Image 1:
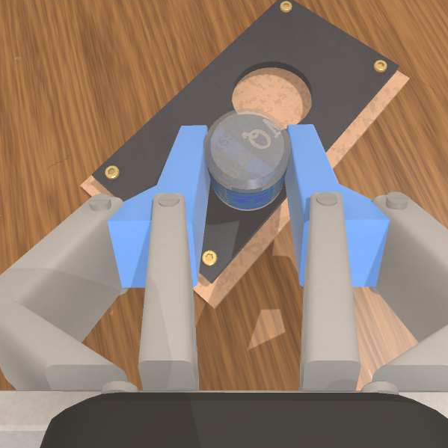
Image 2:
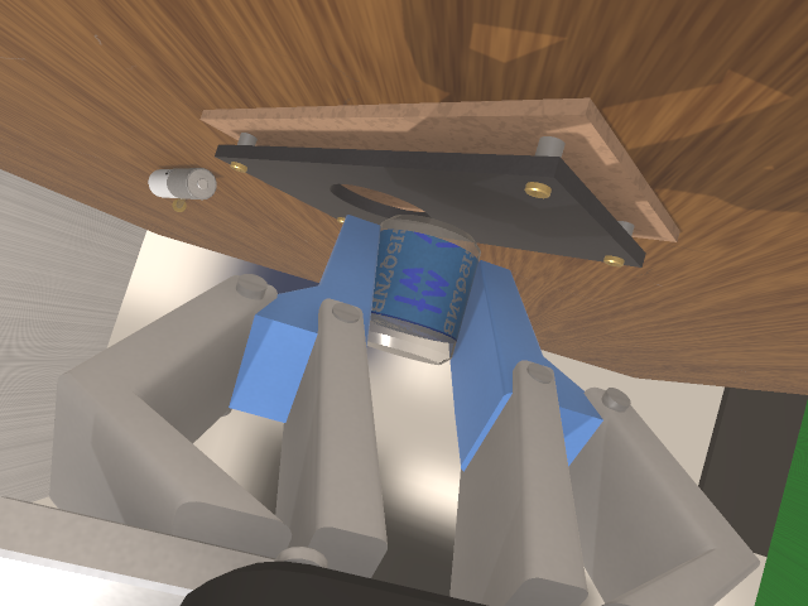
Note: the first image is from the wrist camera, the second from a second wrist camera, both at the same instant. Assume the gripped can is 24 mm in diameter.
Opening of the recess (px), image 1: (272, 94)
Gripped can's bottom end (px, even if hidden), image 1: (247, 177)
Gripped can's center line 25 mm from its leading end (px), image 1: (247, 150)
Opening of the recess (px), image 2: (380, 205)
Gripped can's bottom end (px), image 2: (432, 231)
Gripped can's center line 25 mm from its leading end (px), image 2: (402, 335)
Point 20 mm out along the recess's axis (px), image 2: (360, 269)
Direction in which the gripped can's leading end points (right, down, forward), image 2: [0.28, -0.95, 0.15]
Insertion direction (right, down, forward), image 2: [0.29, -0.95, 0.06]
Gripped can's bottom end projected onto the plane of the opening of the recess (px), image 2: (445, 190)
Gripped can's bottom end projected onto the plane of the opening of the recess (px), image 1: (247, 188)
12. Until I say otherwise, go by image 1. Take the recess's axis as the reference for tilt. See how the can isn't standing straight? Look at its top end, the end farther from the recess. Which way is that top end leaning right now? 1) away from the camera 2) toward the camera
2
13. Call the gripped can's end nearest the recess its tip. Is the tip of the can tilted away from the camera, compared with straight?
Yes
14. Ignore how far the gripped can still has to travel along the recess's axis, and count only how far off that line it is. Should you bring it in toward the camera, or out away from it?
Out away from it
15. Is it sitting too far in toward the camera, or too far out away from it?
Too far in toward the camera
